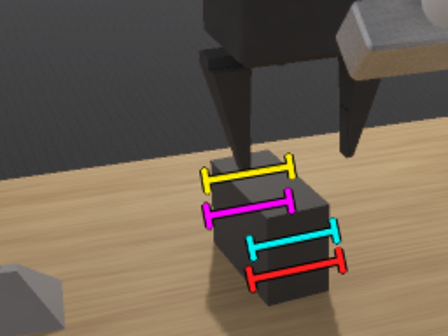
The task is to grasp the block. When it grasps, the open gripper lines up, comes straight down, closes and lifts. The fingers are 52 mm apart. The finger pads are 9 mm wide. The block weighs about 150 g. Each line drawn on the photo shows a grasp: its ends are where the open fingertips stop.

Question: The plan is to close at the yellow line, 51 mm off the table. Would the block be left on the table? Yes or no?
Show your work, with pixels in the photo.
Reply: Open fingertips: [205, 180] and [290, 166]
Way in: clear.
The fingers overlap it by 4 mm from their tips.
Width at the pads: 37 mm
Once gripped, the pads press on it about 5° from head-on.
Weight: about 150 g
Center of mass: [268, 224], 23 mm horizontally from the middle of where it's gripped
The pads can hold that.
Answer: No
